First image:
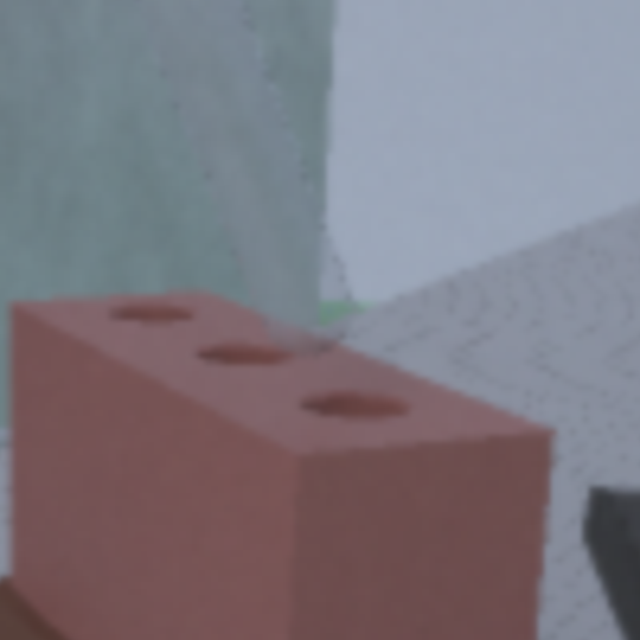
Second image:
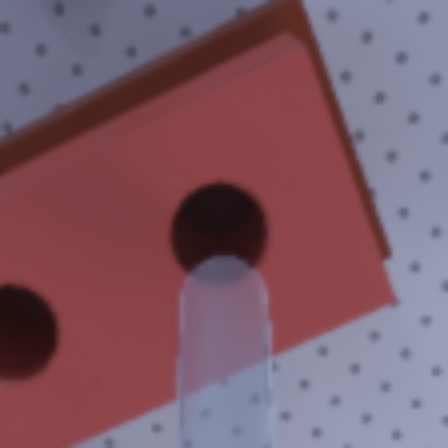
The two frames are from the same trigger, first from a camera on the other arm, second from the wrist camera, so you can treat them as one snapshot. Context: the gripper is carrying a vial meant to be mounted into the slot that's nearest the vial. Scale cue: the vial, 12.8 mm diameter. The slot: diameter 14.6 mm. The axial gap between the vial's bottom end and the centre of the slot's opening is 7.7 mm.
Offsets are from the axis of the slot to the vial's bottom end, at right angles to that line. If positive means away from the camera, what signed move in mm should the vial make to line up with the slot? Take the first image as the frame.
+1.1 mm
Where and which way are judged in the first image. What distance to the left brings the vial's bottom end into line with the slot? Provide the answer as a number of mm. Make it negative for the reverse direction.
-4.8
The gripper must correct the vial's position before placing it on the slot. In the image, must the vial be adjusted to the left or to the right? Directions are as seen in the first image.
To the right
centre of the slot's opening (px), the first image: (355, 404)
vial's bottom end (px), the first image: (323, 350)
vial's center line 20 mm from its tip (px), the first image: (270, 213)
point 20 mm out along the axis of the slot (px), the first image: (363, 260)
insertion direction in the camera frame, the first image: [-0.02, 0.95, 0.30]
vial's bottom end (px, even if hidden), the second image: (223, 278)
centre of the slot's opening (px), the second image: (218, 235)
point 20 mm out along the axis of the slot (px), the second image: (220, 258)
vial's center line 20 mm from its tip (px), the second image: (224, 363)
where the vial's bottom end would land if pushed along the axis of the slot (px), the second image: (222, 269)
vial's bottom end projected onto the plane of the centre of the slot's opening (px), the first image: (320, 405)
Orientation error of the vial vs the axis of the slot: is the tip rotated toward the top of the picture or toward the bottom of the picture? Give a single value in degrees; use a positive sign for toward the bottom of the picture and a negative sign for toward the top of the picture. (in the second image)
-23
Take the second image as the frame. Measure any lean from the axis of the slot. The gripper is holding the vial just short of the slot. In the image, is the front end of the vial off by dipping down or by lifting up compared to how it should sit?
up
